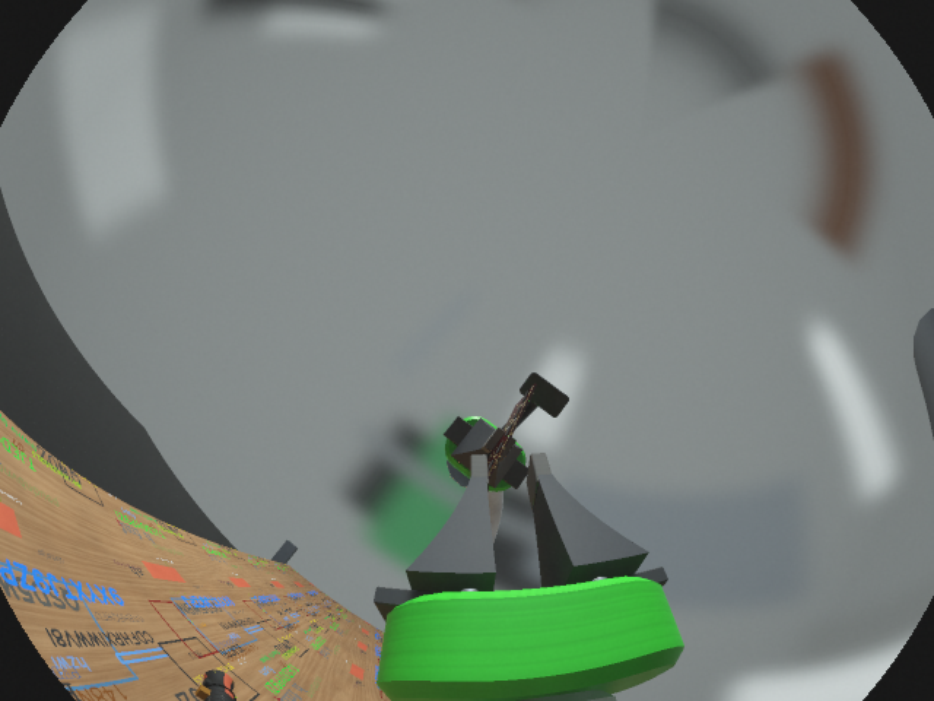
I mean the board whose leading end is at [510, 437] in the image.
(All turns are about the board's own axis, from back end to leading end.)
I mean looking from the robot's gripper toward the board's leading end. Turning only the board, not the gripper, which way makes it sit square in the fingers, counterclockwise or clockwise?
counterclockwise

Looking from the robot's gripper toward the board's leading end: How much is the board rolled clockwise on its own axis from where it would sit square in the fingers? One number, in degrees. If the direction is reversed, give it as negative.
+9

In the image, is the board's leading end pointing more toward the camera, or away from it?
toward

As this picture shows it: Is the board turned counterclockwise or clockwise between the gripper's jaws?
counterclockwise
